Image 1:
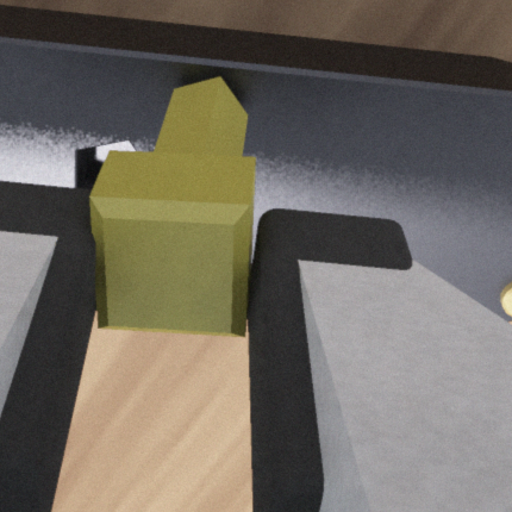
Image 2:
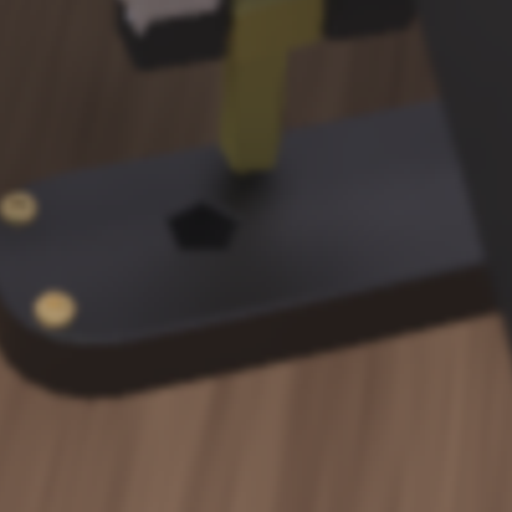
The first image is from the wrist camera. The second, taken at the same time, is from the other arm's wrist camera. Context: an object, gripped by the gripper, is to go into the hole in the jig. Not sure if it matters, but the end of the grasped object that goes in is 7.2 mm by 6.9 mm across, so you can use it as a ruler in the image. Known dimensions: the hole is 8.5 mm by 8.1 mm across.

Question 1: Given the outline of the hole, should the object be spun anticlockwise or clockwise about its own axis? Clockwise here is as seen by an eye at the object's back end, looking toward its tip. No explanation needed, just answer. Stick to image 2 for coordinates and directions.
clockwise
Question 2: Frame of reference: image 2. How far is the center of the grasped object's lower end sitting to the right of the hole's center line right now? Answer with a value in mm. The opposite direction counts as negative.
4.9
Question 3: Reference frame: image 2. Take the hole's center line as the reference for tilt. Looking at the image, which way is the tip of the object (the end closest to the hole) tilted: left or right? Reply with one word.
right
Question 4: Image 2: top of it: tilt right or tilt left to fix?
right
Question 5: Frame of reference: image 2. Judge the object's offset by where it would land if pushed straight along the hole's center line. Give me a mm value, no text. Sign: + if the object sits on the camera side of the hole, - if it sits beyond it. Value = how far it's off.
-11.3
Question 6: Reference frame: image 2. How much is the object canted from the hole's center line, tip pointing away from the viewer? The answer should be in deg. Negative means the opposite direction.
1.4
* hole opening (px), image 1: (112, 179)
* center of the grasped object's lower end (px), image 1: (207, 113)
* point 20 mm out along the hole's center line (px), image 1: (78, 285)
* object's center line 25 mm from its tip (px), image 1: (175, 247)
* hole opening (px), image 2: (202, 227)
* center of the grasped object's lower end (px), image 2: (251, 151)
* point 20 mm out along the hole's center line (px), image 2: (212, 100)
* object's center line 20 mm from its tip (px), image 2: (257, 26)
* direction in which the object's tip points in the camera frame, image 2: [0.06, 0.79, 0.61]
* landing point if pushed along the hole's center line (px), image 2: (250, 161)
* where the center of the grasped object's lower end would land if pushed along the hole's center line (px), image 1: (208, 106)
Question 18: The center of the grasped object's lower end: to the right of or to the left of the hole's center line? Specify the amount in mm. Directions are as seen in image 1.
right, 7.3 mm
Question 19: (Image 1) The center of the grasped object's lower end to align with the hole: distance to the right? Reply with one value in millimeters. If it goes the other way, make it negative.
-7.3
